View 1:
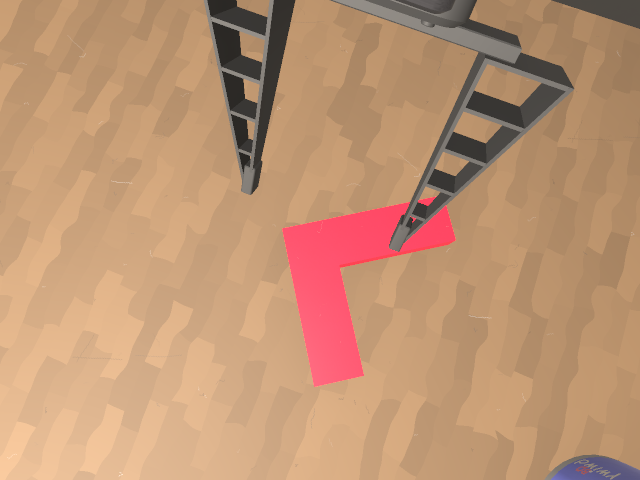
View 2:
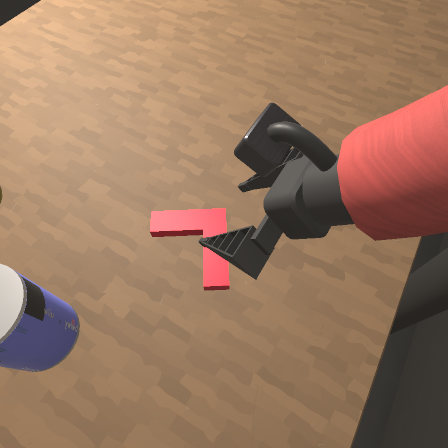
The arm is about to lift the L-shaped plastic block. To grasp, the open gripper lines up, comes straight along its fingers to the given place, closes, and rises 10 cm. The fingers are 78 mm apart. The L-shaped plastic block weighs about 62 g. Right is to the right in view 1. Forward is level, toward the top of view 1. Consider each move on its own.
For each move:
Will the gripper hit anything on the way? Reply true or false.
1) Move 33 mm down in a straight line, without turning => true
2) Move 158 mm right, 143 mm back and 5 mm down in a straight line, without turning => true
